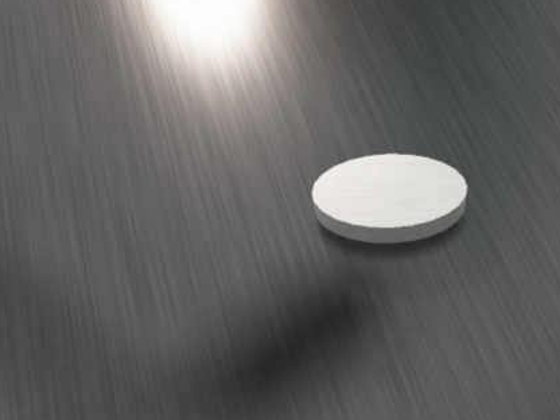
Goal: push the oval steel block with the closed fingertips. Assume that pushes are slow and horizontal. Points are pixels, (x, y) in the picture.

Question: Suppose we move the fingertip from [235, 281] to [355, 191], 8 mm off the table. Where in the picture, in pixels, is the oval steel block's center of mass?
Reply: [389, 197]

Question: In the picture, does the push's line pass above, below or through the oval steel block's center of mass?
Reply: Above it

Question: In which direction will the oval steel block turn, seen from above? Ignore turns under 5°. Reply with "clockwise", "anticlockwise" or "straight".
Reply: clockwise
